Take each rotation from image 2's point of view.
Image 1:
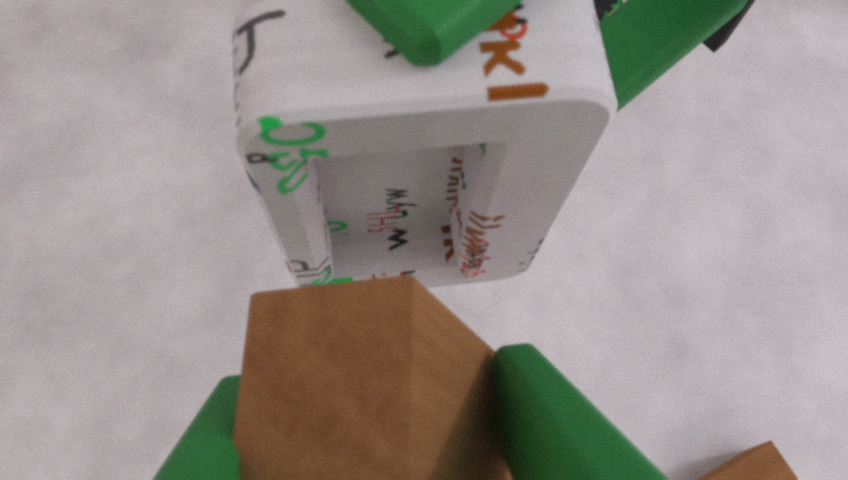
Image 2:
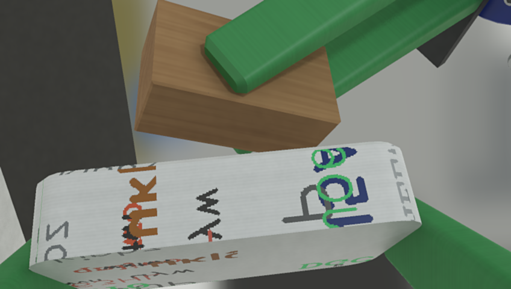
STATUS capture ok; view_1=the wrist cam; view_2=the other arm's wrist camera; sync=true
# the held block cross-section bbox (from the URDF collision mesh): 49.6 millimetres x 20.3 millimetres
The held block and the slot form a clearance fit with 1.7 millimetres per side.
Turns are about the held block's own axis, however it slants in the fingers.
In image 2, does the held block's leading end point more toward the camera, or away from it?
Toward
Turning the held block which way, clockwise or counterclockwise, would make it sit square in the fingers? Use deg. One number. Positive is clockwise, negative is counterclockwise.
-23
